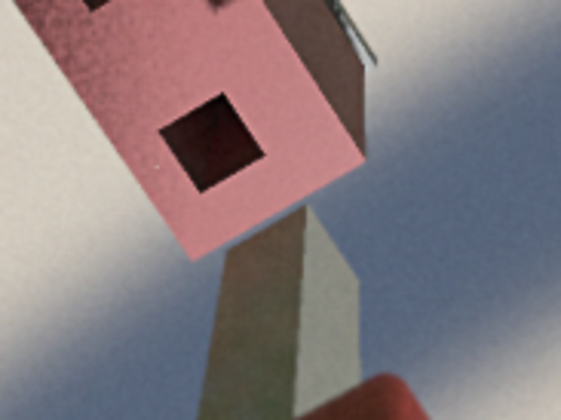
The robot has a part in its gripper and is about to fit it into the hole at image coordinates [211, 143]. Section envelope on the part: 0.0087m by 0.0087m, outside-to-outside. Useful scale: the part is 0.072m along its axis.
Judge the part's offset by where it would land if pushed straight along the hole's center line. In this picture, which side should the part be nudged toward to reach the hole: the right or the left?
It should be nudged toward the left.
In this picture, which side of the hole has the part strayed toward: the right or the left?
It has strayed toward the right.
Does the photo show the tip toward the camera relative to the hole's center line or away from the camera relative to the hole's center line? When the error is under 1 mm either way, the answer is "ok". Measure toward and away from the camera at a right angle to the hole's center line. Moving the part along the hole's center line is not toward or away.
toward
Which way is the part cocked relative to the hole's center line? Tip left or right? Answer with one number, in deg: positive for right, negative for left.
0
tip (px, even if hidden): [292, 262]
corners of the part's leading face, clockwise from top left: [234, 249], [305, 208], [350, 275], [279, 315]
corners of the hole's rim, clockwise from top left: [157, 131], [223, 91], [266, 155], [200, 194]
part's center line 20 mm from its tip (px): [284, 358]
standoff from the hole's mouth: 40.9 mm
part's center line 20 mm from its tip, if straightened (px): [283, 358]
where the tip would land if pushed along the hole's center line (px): [305, 124]
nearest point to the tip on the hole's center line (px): [176, 285]
